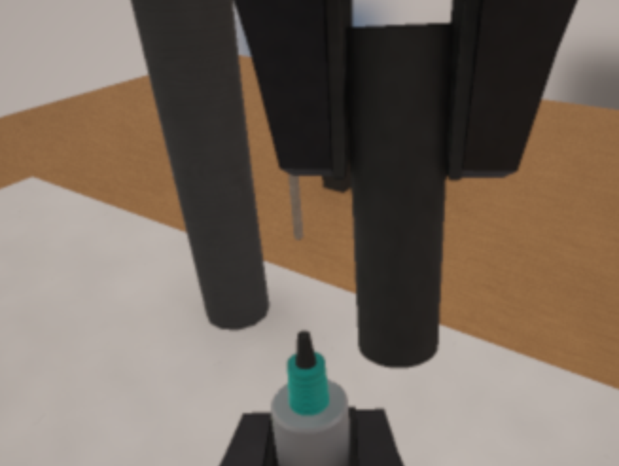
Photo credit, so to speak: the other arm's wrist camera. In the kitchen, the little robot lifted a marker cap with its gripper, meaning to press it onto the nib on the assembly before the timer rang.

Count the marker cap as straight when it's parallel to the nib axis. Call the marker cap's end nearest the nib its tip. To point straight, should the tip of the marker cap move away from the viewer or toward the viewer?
away

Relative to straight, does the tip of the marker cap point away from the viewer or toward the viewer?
toward

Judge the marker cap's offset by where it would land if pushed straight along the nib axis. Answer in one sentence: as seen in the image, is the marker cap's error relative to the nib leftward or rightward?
Its error is rightward.

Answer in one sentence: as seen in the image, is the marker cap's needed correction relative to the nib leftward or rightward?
Its needed correction is leftward.

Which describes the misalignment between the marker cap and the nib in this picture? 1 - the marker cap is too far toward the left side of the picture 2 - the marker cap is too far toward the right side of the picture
2

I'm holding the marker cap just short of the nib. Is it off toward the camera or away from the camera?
It's off toward the camera.

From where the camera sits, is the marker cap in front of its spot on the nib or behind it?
in front
